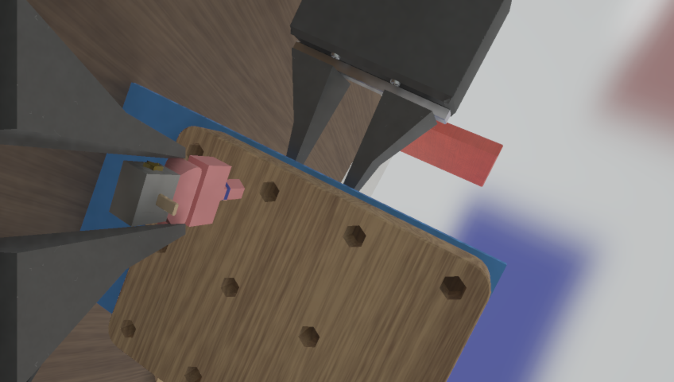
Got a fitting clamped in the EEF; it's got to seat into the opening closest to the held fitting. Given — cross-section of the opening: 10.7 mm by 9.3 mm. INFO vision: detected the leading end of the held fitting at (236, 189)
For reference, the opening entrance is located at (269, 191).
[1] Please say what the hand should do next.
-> Swing the fitting's tail end 6° nearer to the camera, pivoting on its tip. Move the fitting 1 mm toward the bottom of the picture and 3 mm nearer to the camera. Then slide it straight in.
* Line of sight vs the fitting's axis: 38°
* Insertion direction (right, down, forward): [0.32, -0.01, 0.95]
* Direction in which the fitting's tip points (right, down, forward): [0.42, -0.03, 0.91]
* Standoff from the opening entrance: 23 mm
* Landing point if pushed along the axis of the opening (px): (263, 189)
